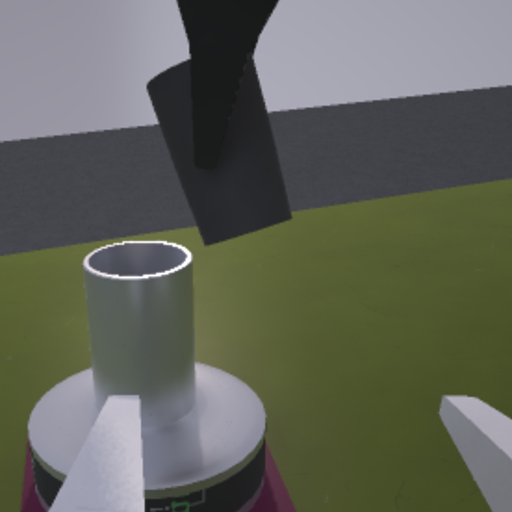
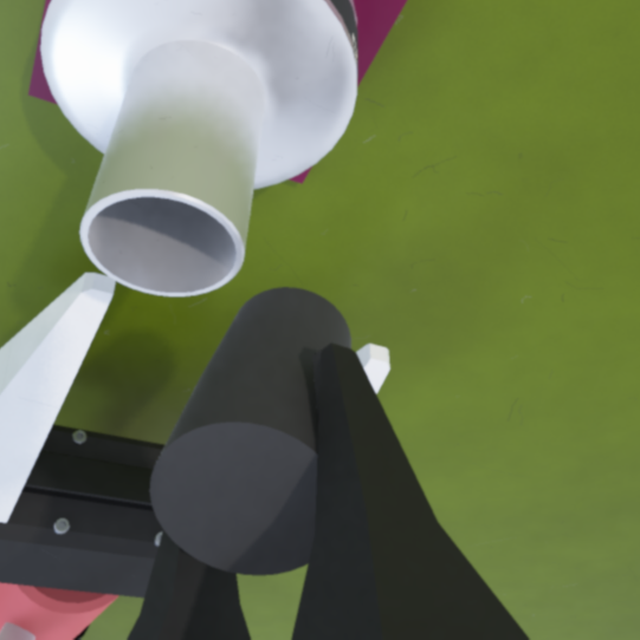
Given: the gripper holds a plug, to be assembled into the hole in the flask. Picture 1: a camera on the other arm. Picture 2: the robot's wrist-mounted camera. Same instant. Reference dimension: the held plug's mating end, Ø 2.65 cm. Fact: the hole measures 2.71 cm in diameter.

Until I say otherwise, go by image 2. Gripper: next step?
Tilt the plug's tail end 8° right and 23° away from the camera, pivoting on its tip. Move the plug 26.4 mm left and 13.6 mm toward the camera. Then push it straight in.
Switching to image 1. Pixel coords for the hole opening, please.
(137, 258)
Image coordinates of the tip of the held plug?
(248, 232)
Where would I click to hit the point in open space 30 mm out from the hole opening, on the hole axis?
(131, 147)
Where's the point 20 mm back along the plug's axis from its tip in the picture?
(225, 158)
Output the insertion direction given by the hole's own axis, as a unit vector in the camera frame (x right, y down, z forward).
[0.05, 0.91, 0.40]
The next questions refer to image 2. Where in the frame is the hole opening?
(162, 248)
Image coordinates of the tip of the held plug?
(291, 340)
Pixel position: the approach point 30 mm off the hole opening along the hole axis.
(129, 391)
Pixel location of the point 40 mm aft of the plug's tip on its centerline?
(250, 484)
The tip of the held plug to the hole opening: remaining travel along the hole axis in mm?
7.3 mm
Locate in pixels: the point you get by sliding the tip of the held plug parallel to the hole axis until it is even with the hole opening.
(293, 310)
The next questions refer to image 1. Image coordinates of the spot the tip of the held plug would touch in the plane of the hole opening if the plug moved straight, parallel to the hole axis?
(247, 259)
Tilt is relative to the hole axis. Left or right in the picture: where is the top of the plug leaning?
Left
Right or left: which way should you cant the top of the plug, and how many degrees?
Right, 16 degrees
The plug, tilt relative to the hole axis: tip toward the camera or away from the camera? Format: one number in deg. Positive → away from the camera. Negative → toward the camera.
-19
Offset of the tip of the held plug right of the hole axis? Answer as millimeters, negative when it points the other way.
29.6
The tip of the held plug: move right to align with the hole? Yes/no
no
